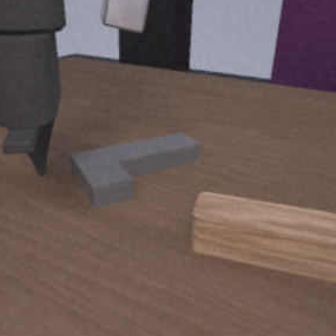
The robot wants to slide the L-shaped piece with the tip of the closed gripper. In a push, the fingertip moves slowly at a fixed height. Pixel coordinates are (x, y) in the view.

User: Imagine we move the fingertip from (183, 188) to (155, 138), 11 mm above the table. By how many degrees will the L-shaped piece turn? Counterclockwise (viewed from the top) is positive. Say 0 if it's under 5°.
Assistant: 35
